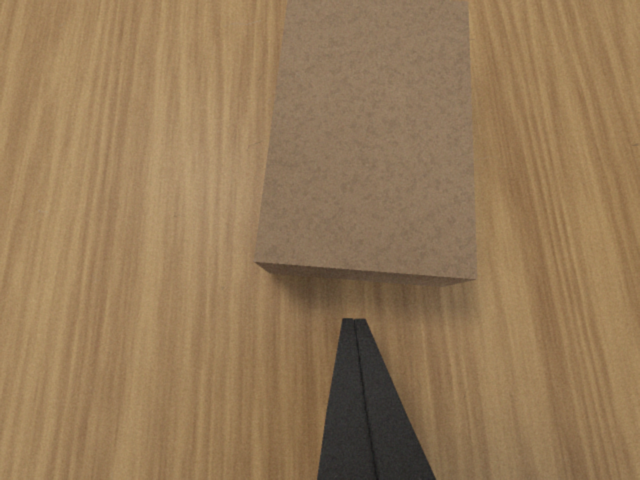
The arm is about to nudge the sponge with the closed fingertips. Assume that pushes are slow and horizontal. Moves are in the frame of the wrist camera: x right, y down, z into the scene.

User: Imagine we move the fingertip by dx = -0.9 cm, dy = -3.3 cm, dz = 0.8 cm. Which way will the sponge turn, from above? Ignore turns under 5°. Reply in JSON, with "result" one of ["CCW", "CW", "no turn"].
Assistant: {"result": "CW"}

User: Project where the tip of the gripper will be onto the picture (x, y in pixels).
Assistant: (325, 234)

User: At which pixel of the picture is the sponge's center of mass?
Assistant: (366, 141)

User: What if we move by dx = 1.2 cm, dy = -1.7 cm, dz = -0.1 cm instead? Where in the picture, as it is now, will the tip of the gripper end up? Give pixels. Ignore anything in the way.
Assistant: (388, 283)
